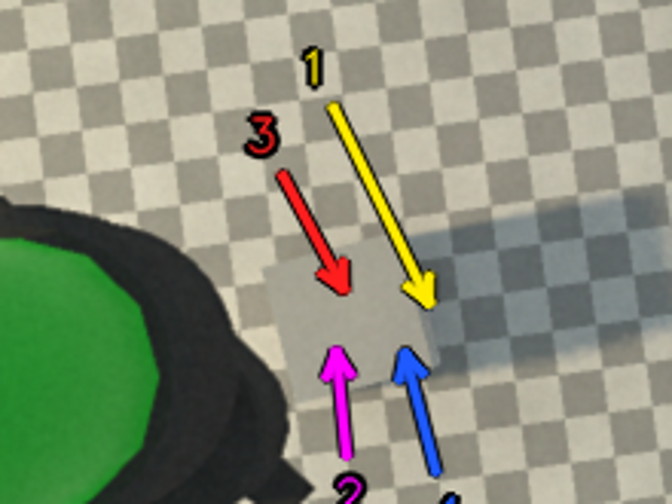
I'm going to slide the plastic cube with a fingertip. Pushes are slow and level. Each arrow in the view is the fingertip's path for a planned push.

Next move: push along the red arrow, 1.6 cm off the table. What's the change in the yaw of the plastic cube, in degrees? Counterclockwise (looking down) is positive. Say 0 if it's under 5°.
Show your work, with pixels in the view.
The push goes from (282, 174) to (343, 289).
In the view, it goes mostly down.
The center of mass is at (353, 317).
The push's line passes through the center of mass.
Pushing down, through the center of mass, slides it with almost no turn.
Answer: 0
